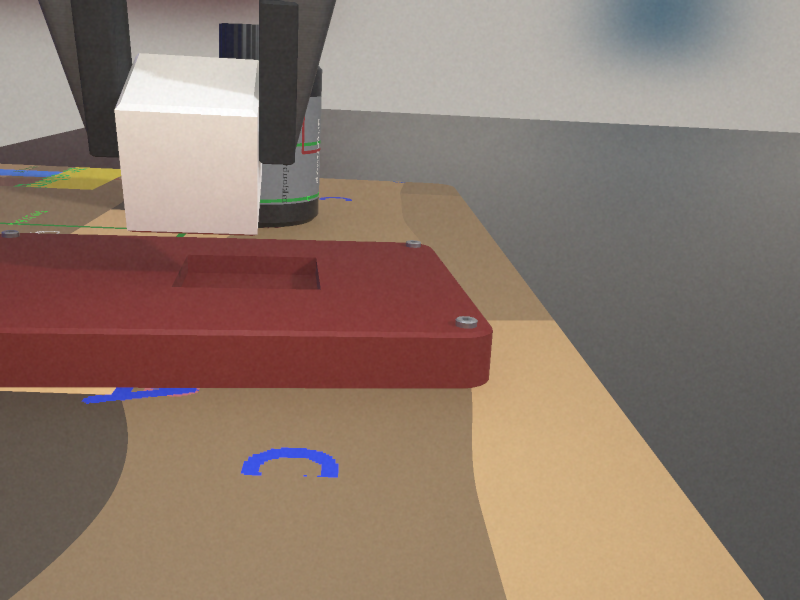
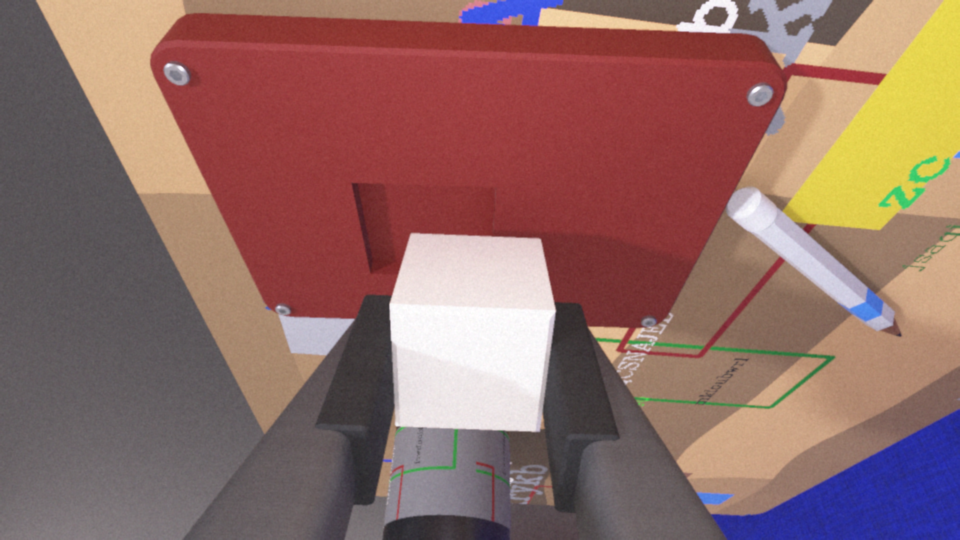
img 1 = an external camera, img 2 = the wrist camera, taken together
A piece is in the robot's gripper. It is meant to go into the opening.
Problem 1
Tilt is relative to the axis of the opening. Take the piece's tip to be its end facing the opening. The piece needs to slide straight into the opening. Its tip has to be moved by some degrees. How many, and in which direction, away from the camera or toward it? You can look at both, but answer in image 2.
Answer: 22 degrees, toward the camera.
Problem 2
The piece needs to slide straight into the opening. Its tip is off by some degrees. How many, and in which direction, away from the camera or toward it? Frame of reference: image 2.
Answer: 22 degrees, away from the camera.
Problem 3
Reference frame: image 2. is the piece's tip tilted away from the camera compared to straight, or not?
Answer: yes
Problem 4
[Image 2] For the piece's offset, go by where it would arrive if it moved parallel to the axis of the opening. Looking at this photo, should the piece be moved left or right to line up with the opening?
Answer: It should be moved left.
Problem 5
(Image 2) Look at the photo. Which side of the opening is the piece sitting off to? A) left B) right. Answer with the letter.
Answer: B
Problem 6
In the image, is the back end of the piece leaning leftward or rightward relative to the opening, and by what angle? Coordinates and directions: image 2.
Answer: Leftward, 2°
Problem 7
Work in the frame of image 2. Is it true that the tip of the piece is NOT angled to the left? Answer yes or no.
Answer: yes
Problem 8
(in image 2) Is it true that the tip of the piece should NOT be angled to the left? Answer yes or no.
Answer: no
